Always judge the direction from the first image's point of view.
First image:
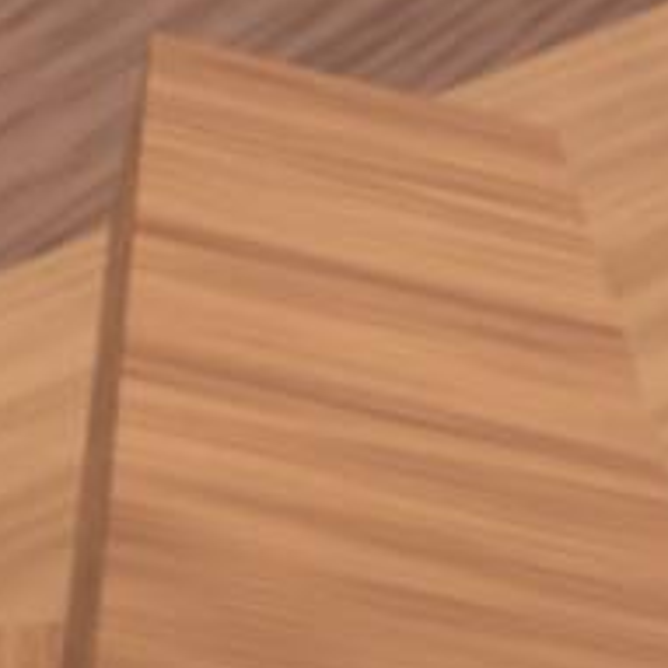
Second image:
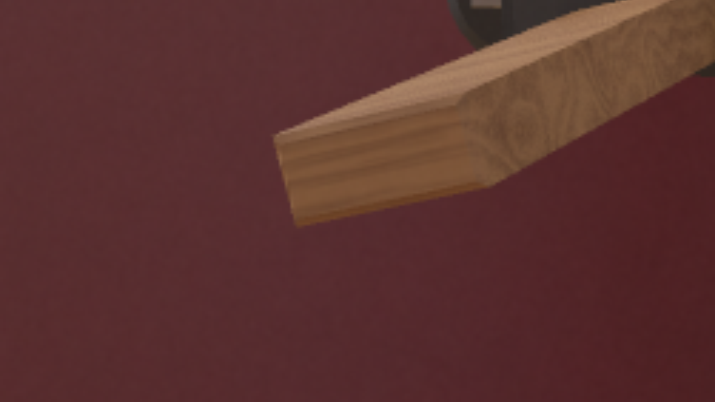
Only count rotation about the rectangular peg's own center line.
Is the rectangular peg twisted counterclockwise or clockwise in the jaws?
clockwise
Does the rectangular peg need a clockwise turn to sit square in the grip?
no
